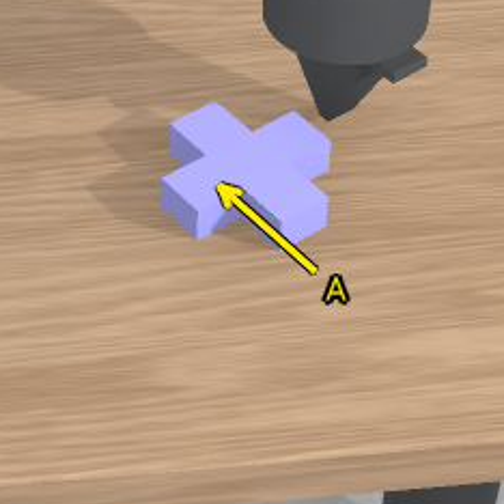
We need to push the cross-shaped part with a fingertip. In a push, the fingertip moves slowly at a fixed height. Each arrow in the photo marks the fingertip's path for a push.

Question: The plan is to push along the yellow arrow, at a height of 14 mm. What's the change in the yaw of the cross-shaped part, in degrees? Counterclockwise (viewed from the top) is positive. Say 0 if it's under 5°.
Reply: -17
